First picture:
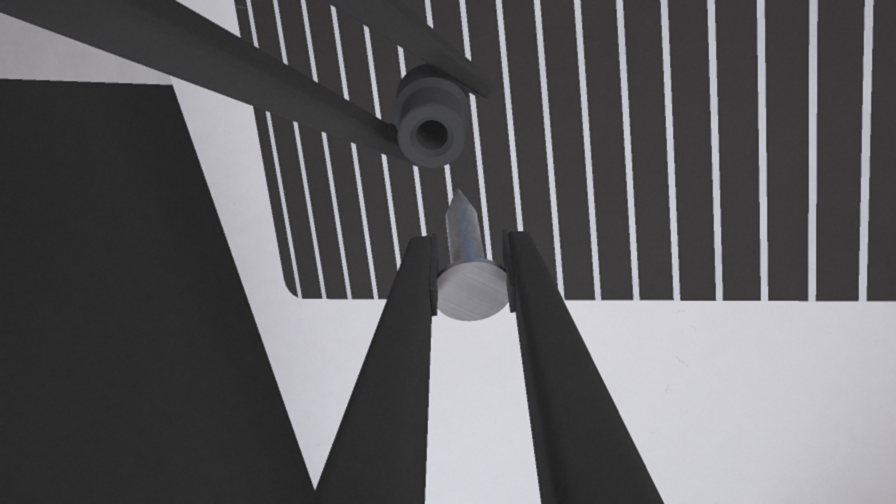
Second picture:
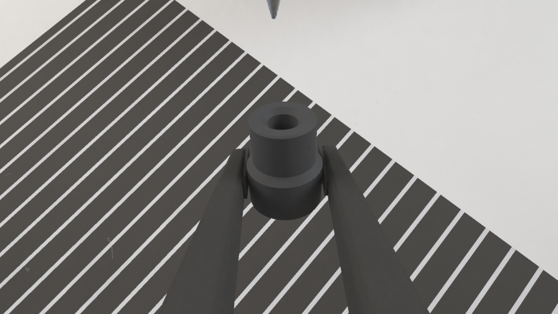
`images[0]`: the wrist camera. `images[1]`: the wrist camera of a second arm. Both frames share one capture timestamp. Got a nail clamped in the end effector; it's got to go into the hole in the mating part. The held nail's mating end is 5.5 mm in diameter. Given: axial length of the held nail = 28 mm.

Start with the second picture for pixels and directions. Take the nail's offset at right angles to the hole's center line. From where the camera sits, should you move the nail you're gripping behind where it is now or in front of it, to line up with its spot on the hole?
In front
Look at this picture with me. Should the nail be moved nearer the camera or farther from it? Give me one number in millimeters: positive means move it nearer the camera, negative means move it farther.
+5.2 mm
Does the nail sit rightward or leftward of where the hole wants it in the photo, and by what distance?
Leftward, 0.8 mm
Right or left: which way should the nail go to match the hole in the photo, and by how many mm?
Right, 0.8 mm
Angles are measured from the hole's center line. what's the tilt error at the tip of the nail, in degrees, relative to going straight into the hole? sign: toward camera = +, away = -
+4°
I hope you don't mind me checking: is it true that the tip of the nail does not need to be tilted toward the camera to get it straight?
Yes
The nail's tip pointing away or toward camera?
toward
